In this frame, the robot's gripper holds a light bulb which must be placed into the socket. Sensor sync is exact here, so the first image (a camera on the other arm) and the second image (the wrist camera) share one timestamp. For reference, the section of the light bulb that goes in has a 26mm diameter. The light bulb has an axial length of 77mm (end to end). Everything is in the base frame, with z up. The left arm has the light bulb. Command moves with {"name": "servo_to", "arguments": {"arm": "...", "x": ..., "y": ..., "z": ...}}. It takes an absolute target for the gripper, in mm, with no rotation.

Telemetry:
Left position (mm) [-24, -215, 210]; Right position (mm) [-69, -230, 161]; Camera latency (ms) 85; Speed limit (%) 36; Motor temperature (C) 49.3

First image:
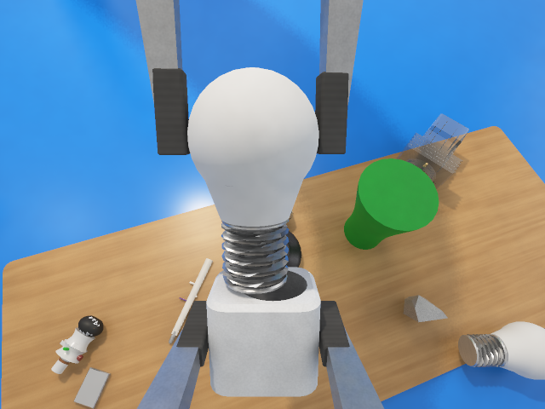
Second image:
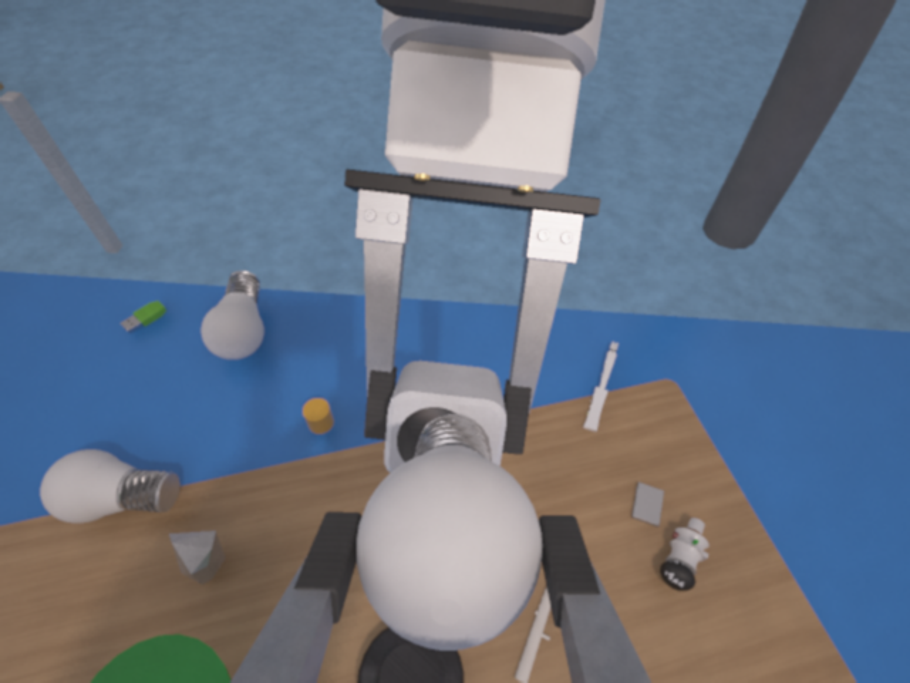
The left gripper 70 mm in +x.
{"name": "servo_to", "arguments": {"arm": "left", "x": 46, "y": -215, "z": 210}}
